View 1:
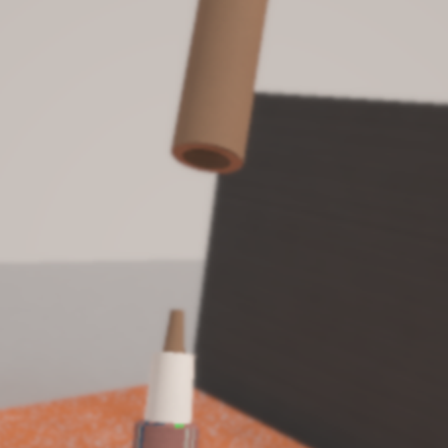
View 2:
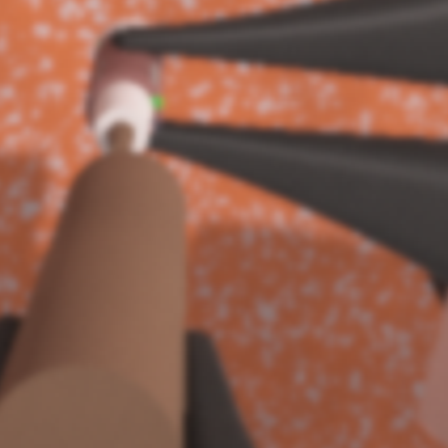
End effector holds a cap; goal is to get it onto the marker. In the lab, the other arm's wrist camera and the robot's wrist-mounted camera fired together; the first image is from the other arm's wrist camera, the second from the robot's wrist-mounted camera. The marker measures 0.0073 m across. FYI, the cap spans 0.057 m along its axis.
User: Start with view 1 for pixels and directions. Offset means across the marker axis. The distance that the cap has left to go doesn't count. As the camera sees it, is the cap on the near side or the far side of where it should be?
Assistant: the near side
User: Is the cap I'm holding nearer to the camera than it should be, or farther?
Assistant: It's nearer than it should be.
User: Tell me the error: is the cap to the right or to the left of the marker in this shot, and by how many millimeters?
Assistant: To the right, 2.6 millimeters
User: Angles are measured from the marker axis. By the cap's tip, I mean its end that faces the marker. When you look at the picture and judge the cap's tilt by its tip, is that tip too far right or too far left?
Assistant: The tip is too far left.
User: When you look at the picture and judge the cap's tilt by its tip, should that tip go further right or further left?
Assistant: The tip should go further right.
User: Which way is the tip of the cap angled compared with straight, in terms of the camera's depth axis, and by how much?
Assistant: Toward the camera, 2°
